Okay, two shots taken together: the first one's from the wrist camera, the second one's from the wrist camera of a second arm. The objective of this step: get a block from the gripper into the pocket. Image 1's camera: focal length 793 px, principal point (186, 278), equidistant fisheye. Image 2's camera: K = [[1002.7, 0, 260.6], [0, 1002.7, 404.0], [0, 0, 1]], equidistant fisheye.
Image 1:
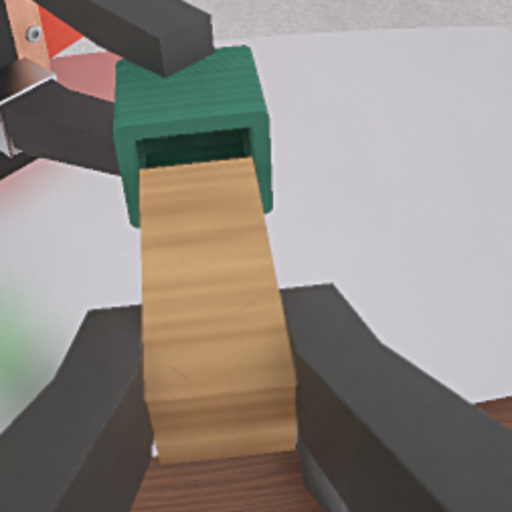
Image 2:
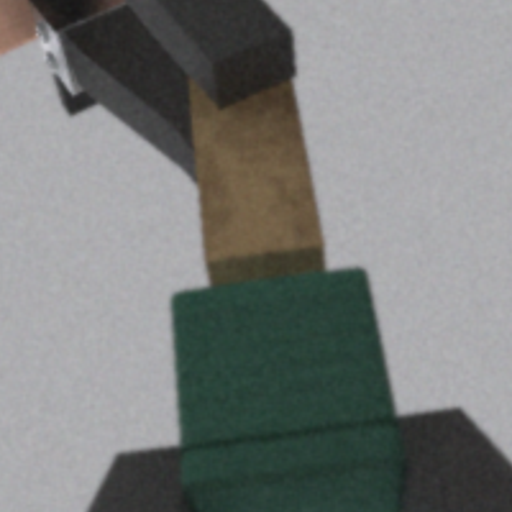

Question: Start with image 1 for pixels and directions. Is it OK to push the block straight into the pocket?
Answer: Yes. It's lined up and straight, so push it straight in.
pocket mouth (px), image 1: (196, 172)
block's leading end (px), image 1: (199, 197)
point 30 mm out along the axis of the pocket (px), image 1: (210, 298)
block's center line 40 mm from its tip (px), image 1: (220, 393)
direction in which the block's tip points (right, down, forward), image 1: [-0.06, -0.69, 0.72]
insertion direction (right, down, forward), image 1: [-0.06, -0.69, 0.72]
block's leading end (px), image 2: (270, 299)
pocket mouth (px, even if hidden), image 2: (277, 345)
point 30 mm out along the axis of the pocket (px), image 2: (252, 168)
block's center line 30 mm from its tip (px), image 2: (248, 134)
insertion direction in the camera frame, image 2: [0.10, 0.84, -0.53]
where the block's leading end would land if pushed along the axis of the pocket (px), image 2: (277, 345)
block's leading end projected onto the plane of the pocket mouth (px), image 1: (196, 172)
